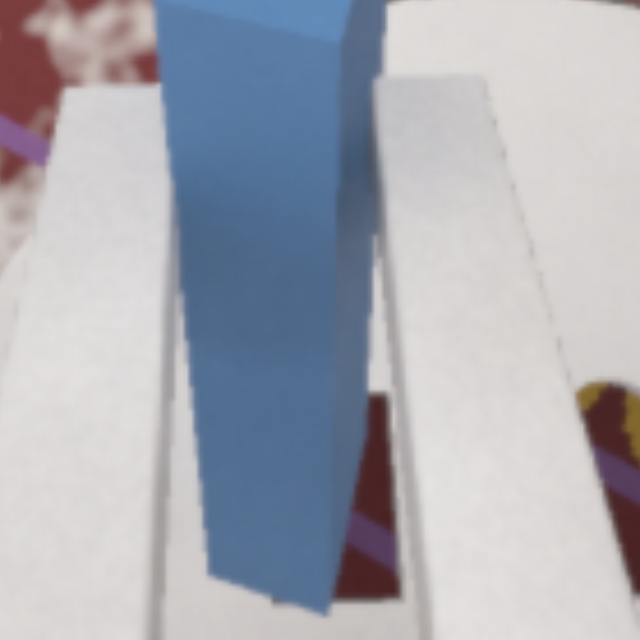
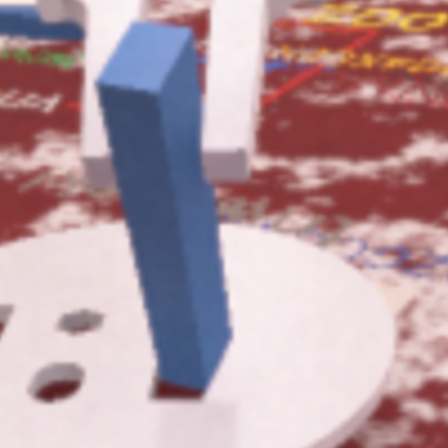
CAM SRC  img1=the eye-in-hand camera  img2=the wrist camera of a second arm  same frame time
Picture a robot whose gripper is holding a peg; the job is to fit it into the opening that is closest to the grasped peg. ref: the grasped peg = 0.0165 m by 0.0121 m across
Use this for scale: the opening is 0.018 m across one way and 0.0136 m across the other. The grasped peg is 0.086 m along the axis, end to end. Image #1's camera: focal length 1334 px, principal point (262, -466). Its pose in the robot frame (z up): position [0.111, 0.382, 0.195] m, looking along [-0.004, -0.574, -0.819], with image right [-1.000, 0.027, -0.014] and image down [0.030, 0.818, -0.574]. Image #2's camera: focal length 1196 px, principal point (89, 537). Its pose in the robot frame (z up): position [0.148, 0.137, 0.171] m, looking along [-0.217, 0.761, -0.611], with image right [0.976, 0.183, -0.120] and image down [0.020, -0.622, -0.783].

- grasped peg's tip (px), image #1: (290, 502)
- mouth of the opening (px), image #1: (332, 494)
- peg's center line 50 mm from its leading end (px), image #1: (285, 226)
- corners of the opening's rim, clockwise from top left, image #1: (265, 395), (389, 391), (404, 601), (270, 605)
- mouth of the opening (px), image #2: (179, 380)
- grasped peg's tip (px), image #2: (196, 358)
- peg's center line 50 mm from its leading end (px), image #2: (170, 205)
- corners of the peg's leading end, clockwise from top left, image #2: (186, 326), (233, 337), (207, 391), (160, 379)
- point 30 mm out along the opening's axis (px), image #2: (169, 266)
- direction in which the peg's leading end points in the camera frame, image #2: [0.18, 0.49, 0.85]
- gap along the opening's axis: 5.8 mm
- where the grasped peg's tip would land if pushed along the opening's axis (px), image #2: (198, 379)
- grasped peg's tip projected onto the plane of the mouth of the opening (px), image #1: (289, 501)

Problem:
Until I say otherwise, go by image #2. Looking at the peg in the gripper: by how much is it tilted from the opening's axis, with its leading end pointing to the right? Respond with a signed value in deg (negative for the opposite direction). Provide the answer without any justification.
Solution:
4

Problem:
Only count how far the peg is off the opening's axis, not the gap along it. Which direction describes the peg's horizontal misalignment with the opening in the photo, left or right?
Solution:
Right

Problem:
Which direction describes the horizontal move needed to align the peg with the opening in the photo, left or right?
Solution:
Left

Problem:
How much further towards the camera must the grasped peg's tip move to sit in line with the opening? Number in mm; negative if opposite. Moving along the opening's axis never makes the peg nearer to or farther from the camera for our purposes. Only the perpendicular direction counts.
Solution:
-0.3

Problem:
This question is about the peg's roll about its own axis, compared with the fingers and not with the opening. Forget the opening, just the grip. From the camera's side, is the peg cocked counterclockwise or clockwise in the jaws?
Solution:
clockwise

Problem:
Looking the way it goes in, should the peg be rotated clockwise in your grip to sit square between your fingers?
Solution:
No

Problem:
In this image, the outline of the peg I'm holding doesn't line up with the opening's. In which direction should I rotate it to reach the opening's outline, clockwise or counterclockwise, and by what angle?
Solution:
Counterclockwise, 17°.

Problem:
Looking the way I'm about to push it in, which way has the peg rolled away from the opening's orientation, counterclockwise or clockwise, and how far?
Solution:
Clockwise, 17°.

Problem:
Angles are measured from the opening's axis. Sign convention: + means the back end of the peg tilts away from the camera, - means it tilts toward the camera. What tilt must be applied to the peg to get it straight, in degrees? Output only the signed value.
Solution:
+22

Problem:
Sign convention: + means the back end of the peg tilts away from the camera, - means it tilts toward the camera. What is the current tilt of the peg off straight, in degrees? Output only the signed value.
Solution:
-22
